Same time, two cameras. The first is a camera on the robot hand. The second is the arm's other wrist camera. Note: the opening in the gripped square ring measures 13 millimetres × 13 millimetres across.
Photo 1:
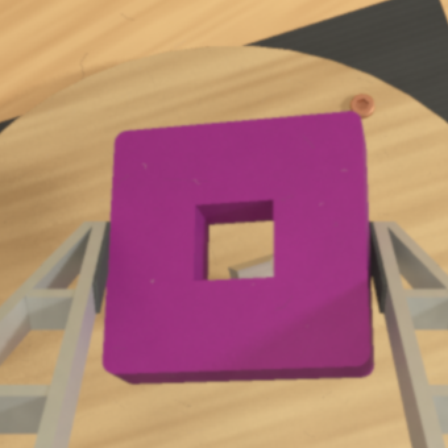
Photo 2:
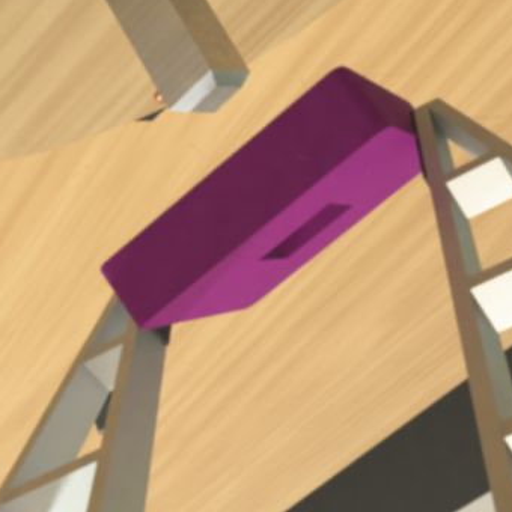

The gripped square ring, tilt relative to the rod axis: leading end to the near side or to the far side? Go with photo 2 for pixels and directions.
near side
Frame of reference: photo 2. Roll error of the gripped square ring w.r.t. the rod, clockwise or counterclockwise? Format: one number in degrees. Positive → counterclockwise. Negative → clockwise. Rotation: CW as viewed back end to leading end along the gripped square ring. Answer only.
-15.2
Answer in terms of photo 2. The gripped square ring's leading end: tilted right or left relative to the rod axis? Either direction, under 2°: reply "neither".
left
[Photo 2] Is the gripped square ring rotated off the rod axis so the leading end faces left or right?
left
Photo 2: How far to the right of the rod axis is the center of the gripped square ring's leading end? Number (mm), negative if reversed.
0.7
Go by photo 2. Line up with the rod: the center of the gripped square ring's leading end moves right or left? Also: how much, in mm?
left, 0.7 mm
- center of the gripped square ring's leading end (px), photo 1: (245, 258)
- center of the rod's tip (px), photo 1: (258, 281)
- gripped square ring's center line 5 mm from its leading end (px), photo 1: (239, 249)
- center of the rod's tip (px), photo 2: (215, 99)
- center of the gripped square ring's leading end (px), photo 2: (267, 178)
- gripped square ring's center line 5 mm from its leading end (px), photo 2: (287, 205)
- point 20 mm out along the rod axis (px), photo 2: (282, 212)
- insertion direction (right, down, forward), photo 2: [-0.50, -0.83, 0.24]
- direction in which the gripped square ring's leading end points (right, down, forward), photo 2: [-0.58, -0.79, 0.20]
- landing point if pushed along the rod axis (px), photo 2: (220, 98)
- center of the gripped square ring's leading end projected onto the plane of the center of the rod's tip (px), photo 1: (255, 277)
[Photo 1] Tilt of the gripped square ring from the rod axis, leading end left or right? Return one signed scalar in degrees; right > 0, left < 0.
4.4
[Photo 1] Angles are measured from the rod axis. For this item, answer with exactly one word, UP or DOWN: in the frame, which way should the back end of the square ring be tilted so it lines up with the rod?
DOWN
